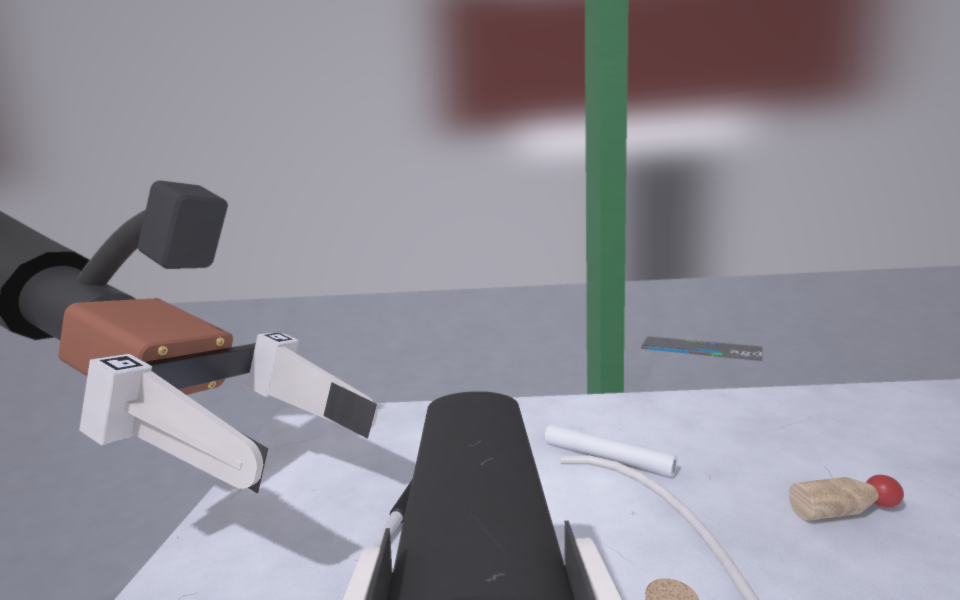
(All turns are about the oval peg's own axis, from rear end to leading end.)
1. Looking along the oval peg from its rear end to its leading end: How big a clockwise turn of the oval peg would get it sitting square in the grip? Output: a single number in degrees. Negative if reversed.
0
